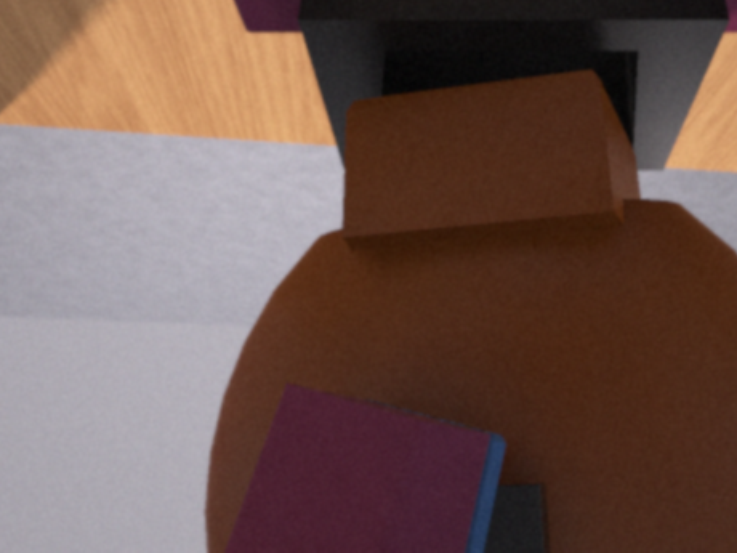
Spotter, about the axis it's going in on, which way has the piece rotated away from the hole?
Counterclockwise
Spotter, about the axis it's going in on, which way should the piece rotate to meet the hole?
Clockwise
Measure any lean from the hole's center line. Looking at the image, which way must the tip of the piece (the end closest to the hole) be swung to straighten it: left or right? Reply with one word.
right
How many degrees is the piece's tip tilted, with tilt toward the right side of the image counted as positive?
-1.8°
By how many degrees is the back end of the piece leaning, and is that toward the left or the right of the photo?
1.8°, toward the right.
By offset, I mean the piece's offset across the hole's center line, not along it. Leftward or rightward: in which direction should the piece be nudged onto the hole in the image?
Rightward
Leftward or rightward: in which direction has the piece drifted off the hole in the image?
Leftward
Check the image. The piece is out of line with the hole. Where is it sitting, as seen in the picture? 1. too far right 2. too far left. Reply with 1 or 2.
2
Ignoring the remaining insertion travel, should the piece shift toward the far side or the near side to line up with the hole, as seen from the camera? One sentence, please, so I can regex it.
It should shift toward the far side.
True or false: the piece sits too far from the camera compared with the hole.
False
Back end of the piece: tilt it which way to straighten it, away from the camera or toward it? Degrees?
Toward the camera, 7.1°
